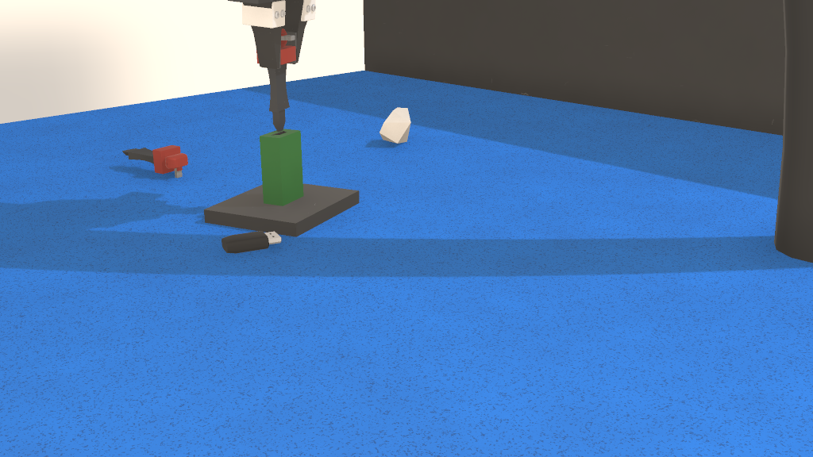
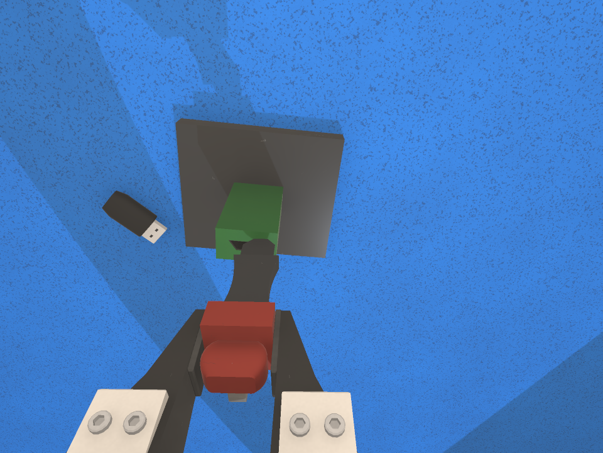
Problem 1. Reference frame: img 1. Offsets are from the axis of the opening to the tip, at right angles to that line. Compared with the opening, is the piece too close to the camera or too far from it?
Too far
